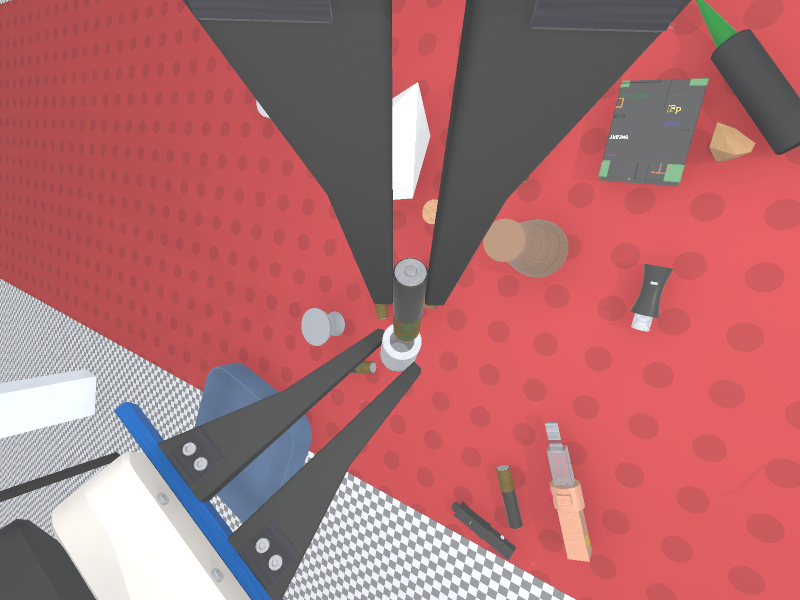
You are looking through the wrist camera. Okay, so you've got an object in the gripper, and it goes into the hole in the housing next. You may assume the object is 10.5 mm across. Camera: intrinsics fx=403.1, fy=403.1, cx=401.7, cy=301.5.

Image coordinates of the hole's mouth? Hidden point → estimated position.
(402, 340)

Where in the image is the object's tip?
(406, 329)

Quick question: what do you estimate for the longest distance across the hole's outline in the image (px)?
25

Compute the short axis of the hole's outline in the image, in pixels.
24

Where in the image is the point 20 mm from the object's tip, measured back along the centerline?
(408, 307)

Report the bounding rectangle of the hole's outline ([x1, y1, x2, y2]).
[389, 328, 414, 352]

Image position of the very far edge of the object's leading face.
(409, 317)

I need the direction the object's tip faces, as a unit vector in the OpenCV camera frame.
[-0.02, 0.44, 0.90]

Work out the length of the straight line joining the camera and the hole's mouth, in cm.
18.0 cm

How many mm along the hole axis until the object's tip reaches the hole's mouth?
21.3 mm

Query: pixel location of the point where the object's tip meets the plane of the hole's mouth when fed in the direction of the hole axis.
(401, 344)

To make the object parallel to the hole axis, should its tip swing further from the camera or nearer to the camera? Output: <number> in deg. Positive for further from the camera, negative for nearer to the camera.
2.9

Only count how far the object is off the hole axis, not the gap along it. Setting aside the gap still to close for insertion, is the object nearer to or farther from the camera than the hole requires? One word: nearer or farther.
nearer

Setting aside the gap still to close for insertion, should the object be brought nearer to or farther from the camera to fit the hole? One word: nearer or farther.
farther

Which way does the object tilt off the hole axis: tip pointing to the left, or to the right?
right

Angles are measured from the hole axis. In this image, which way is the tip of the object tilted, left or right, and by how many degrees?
Right, 4.9 degrees
